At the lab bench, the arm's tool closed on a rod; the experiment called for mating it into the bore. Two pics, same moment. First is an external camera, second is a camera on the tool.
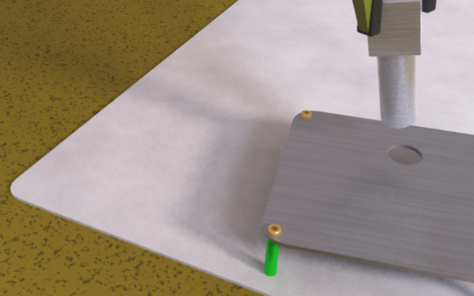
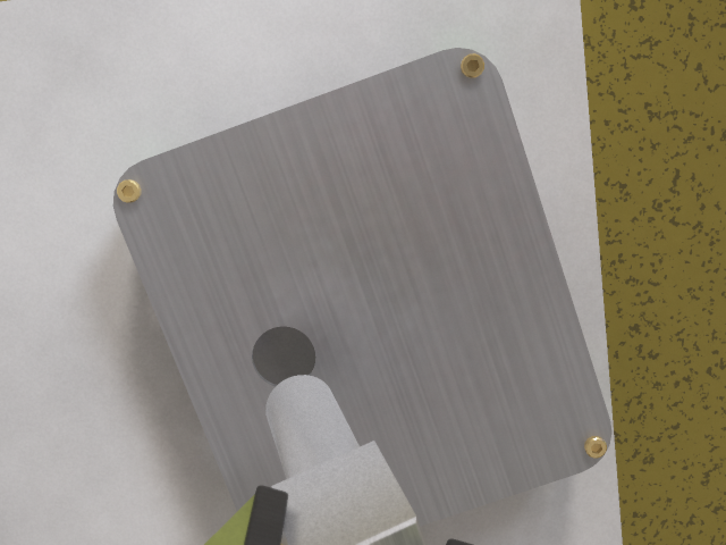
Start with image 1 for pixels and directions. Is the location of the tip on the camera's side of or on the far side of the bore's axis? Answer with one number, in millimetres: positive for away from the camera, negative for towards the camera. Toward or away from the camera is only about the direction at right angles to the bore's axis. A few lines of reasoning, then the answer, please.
Image 1: tip at (398, 119), bore at (404, 154)
Image 2: tip at (298, 402), bore at (283, 357)
Let g be the gap along the axis, d the offset away from image 1's camera, and s the offset to the right in image 1
s ≈ -5.7 mm
In image 1 it looks 13.8 mm out along the axis: 0.82 g + 0.57 d + 0.01 s = 13.8
In image 2 it looks 6.0 mm across the axis (right is positive): -0.85 d - 0.53 s = 6.0
Solving: g = 19.3 mm, d = -3.5 mm
Answer: -3.5

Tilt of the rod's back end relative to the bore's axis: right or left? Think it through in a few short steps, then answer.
Tip at (398, 119)
50 mm back along its center line: (394, 20)
If it were straight, that would be at (422, 8)
The difference has a component of 24.1 px left
At about 2.76 px/mm, that's 24.1 / 2.76 = 8.7 mm
Its back end leans asin(8.7 / 50) = 10° that way, so its tip points right
Answer: left

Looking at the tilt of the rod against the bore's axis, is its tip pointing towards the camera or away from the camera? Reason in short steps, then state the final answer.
If it were straight, the rod would be seen about 58° from end-on
It's seen about 47° from end-on
Its back end leans 58 - 47 = 11° towards the camera, so its tip points away from the camera
Answer: away
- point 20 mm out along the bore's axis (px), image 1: (413, 116)
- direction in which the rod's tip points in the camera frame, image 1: [0.20, 0.70, 0.68]
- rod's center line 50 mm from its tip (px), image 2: (354, 538)
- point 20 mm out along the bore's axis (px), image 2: (275, 383)
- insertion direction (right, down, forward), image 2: [-0.01, -0.18, 0.98]
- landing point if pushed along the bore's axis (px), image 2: (304, 375)
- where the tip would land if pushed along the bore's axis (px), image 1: (390, 156)

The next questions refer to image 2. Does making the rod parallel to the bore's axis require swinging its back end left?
yes

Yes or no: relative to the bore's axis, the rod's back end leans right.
yes
